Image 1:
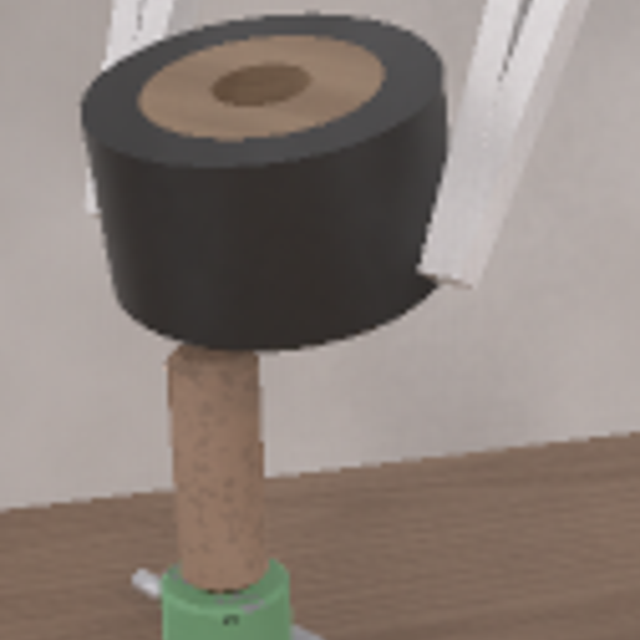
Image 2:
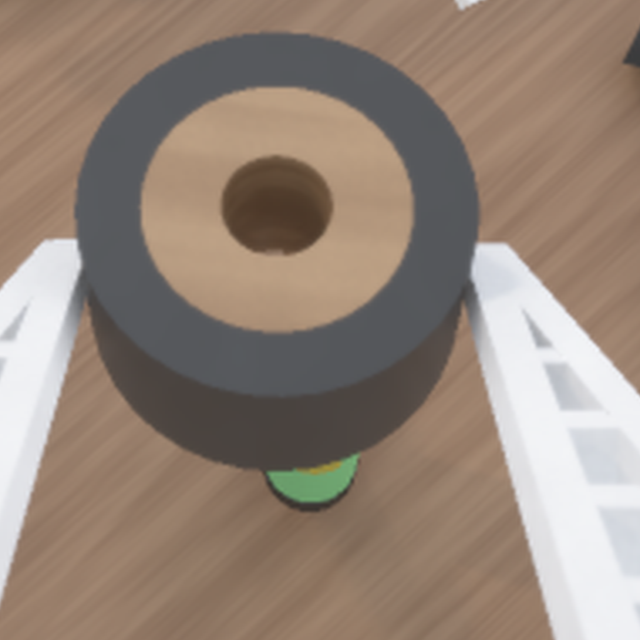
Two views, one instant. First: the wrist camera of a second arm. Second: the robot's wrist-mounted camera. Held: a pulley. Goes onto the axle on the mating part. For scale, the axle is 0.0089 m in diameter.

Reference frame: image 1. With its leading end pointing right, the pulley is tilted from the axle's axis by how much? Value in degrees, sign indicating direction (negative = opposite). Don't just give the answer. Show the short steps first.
Leading end at (286, 266)
10 mm back along its center line: (273, 171)
If it were straight, that would be at (282, 166)
The difference has a component of 9.6 px left
At about 10.79 px/mm, that's 9.6 / 10.79 = 0.9 mm
Its top leans asin(0.9 / 10) = 5° that way, so its leading end points right
=> +5
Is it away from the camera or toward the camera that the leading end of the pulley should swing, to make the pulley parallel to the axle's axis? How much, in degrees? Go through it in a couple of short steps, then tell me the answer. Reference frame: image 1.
If it were straight, the pulley would be seen about 69° from end-on
It's seen about 62° from end-on
Its top leans 69 - 62 = 7° toward the camera, so its leading end points away from the camera
=> Toward, 7°
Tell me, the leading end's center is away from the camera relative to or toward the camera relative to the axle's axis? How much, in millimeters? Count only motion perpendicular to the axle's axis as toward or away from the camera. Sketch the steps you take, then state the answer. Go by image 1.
Image 1: leading end at (286, 266), axle at (211, 349)
Image 2: leading end at (274, 297), axle at (330, 260)
Let g be the gap along the axis, d the offset away from image 1's camera, and s the offset to the right in image 1
s ≈ 7.5 mm
In image 1 it looks 7.6 mm out along the axis: 0.92 g + 0.4 d - 0.01 s = 7.6
In image 2 it looks -3.9 mm out along the axis: 0.27 g - 0.75 d - 0.6 s = -3.9
Solving: g = 7.5 mm, d = 1.9 mm
=> Away, 1.9 mm
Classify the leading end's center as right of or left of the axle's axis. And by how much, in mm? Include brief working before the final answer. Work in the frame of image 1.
Leading end at (286, 266), axle at (211, 349)
Gap along the axis ≈ 7.5 mm
Pushed straight on, it lands at (289, 338)
Its miss has a component of 77.6 px right
Scale that way ≈ 10.41 px/mm
Offset = 77.6 / 10.41 = 7.5 mm
=> Right, 7.5 mm
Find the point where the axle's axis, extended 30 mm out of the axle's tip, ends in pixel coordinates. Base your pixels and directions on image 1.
(194, 42)
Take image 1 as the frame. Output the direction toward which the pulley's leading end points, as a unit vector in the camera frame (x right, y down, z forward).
[0.10, 0.83, 0.54]
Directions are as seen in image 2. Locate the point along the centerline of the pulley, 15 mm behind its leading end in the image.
(276, 225)
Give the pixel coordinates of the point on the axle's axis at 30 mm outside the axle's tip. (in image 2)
(340, 157)
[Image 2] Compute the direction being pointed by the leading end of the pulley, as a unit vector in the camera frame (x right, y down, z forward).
[0.01, 0.48, 0.88]
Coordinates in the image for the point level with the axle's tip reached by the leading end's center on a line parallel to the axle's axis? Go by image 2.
(274, 318)
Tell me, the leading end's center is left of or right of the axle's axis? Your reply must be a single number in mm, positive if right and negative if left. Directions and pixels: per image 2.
-4.9
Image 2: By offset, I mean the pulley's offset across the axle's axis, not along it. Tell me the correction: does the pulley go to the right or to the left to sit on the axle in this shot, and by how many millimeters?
To the right, 4.9 millimeters
